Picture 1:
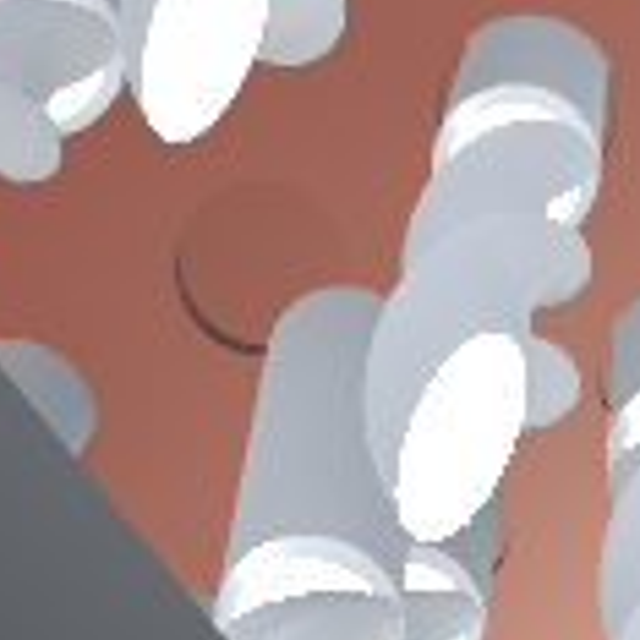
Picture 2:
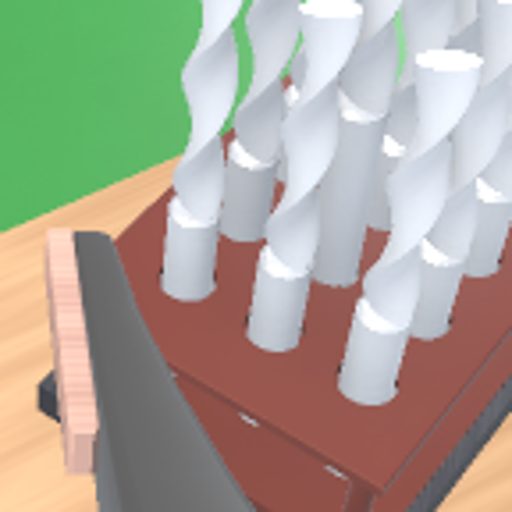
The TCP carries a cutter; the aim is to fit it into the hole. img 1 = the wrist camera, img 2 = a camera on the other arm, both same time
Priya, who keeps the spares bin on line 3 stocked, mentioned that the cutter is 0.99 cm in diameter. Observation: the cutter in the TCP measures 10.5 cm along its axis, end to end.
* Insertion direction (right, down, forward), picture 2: [0.04, 0.68, 0.73]
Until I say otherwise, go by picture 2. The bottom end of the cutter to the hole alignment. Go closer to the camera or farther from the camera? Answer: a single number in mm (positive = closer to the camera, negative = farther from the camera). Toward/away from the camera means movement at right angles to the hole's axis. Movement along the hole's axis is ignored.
-7
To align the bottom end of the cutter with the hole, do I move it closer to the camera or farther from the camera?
Farther
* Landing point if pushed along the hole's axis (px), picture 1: (354, 329)
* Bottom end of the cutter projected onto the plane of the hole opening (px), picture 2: (326, 293)
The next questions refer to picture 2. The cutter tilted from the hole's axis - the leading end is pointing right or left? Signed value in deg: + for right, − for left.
1.1
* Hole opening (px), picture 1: (263, 269)
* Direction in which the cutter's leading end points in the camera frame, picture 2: [0.08, 0.63, 0.77]
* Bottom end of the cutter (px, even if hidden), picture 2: (331, 268)
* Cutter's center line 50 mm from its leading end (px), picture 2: (363, 84)
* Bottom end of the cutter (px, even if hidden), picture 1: (344, 357)
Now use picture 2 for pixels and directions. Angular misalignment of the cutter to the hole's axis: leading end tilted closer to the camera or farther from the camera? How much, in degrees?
Farther, 4.0 deg
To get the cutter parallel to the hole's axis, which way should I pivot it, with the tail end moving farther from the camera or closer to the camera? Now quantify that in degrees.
Farther, 4.0 deg
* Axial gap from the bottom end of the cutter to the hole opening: 7 mm
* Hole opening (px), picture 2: (330, 267)
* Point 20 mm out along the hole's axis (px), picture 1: (227, 343)
